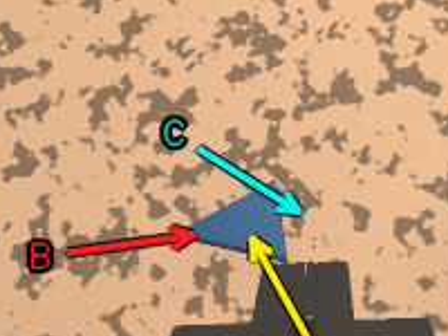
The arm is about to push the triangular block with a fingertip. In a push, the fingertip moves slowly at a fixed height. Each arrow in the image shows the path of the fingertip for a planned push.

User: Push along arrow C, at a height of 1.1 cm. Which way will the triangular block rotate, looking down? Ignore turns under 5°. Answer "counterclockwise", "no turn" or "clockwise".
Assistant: clockwise

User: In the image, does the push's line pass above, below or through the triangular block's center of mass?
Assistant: Above it

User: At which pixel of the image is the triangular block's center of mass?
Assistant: [248, 226]
